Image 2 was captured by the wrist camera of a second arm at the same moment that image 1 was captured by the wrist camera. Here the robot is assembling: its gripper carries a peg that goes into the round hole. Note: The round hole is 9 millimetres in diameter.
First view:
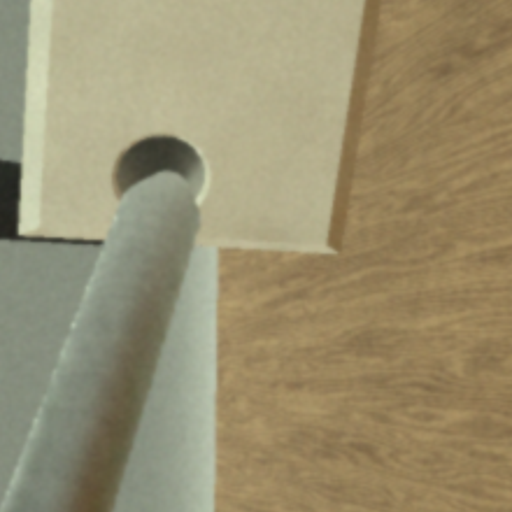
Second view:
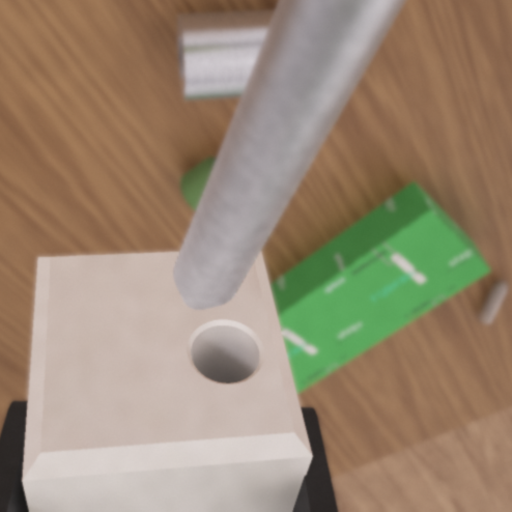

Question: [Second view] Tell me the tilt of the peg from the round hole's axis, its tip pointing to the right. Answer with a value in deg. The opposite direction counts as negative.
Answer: -11

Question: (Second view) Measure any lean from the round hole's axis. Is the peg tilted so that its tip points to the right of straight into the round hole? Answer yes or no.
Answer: no

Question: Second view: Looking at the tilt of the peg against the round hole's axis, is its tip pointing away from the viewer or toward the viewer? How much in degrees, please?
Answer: away, 11°

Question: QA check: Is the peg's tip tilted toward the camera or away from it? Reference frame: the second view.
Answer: The tip is tilted 11° away from the camera.

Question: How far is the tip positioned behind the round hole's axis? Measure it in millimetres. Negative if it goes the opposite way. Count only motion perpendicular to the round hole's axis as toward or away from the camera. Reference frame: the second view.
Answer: -1.2
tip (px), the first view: (168, 188)
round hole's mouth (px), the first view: (161, 178)
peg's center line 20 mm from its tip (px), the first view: (124, 316)
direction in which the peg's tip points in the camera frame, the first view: [0.22, -0.56, 0.80]
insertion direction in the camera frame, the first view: [-0.01, -0.47, 0.88]
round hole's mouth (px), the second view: (225, 350)
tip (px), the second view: (197, 295)
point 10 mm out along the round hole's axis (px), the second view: (233, 301)
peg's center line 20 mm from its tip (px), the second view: (244, 197)
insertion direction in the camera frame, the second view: [-0.07, 0.73, 0.67]
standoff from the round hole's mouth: 11.7 mm
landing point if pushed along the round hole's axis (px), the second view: (191, 354)
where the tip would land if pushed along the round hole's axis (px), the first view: (163, 137)

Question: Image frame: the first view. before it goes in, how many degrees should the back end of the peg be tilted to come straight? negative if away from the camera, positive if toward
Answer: +6°

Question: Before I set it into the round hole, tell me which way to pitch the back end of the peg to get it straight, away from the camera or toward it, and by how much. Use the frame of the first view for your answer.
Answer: Toward the camera by 6°
